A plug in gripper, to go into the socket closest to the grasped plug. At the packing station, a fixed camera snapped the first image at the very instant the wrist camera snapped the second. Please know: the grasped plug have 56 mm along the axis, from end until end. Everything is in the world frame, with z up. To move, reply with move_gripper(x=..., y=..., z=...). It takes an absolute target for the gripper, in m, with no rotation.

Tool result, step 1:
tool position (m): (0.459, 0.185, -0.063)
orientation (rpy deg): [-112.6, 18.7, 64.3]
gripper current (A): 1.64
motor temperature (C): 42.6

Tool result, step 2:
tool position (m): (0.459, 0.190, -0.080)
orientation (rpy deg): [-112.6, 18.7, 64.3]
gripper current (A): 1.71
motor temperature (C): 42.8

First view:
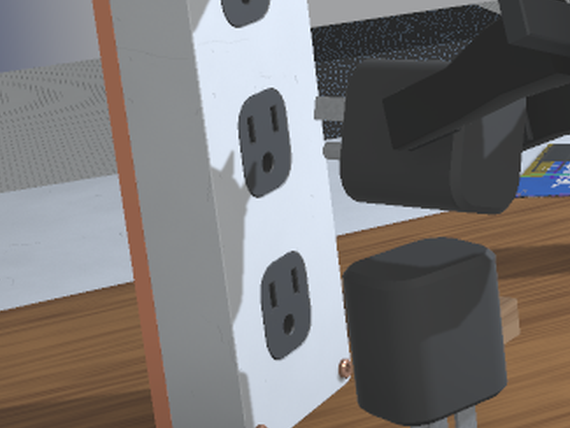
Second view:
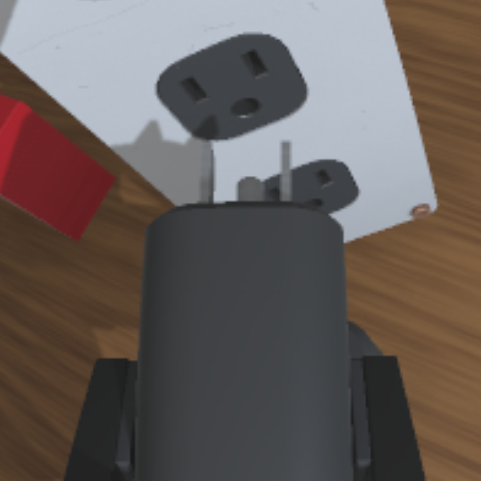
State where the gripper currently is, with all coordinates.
(0.459, 0.190, -0.080)
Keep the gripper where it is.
move_gripper(x=0.459, y=0.190, z=-0.080)
